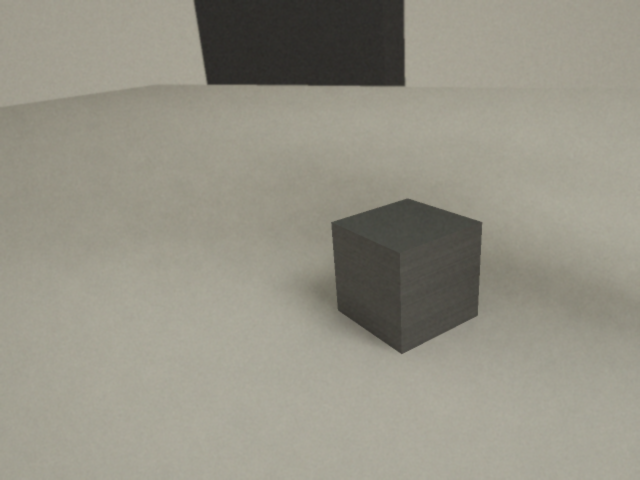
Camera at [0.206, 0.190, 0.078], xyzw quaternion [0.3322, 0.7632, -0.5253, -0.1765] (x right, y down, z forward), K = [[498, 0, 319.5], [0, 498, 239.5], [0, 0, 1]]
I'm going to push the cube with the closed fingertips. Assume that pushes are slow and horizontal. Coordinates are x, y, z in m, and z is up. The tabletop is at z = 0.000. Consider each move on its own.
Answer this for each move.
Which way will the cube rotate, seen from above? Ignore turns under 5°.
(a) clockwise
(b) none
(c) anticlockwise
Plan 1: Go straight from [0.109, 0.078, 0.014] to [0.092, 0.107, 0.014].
a
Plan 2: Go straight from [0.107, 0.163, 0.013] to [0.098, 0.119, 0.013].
c
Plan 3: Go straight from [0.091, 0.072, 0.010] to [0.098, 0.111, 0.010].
a
